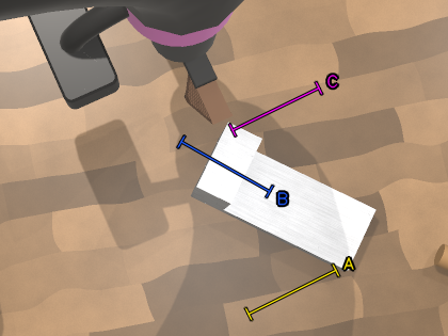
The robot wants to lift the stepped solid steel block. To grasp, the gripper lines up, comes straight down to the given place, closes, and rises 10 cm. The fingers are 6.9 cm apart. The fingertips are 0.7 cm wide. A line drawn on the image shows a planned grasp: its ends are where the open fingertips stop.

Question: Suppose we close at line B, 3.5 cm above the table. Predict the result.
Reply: It's held firmly, and lifts cleanly.
